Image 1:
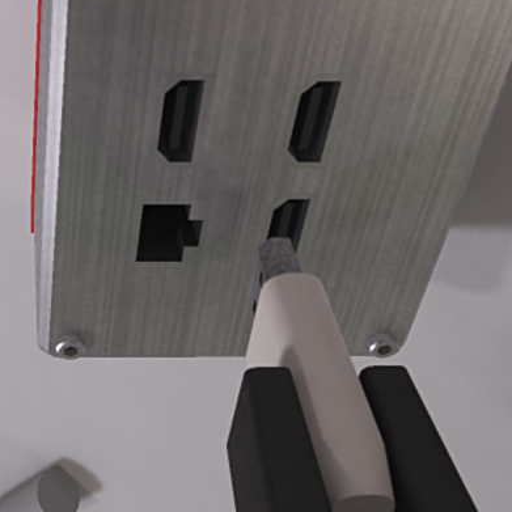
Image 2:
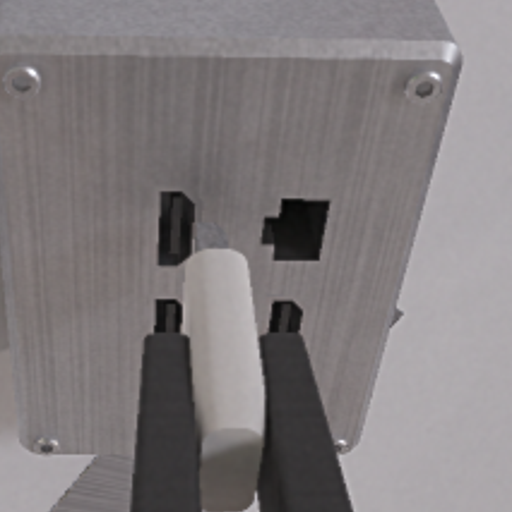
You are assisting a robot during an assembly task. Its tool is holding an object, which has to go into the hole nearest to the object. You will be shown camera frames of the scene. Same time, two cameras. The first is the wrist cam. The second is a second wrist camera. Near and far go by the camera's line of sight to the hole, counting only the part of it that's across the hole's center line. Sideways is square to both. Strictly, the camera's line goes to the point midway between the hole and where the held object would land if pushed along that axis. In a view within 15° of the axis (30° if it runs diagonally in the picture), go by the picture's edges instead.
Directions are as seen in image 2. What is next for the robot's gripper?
Shift the object 5 mm left. Then guide it straight in.
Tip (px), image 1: (265, 269)
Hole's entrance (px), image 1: (284, 233)
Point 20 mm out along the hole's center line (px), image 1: (323, 344)
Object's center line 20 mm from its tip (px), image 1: (304, 390)
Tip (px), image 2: (209, 257)
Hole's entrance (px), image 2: (176, 229)
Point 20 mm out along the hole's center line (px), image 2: (181, 323)
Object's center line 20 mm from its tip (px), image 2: (218, 358)
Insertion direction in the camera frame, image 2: [-0.02, -0.67, 0.75]
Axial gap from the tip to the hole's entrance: 7 mm
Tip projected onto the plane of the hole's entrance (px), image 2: (206, 228)
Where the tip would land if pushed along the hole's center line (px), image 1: (254, 235)
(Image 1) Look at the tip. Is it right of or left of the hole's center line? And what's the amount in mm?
4 mm left
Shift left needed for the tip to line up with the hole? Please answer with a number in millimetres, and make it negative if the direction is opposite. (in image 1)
-4
